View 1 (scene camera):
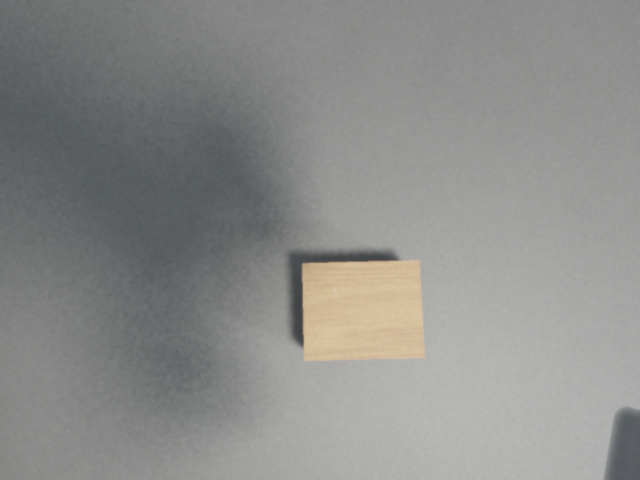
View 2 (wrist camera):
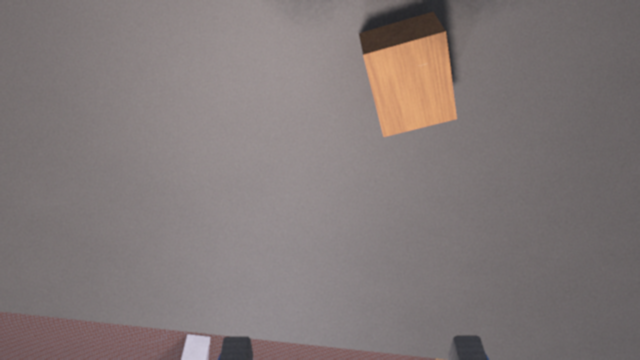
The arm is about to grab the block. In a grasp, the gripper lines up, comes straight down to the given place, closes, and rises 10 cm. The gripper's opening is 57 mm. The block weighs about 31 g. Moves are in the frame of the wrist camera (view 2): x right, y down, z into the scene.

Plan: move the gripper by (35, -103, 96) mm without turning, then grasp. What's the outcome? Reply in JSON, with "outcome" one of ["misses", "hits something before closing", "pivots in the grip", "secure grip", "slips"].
{"outcome": "secure grip"}

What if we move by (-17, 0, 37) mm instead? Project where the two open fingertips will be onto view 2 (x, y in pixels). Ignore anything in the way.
(221, 309) and (375, 309)

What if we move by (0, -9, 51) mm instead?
(271, 276) and (413, 276)

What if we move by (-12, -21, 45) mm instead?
(238, 247) and (385, 247)

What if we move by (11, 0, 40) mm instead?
(298, 306) and (449, 306)
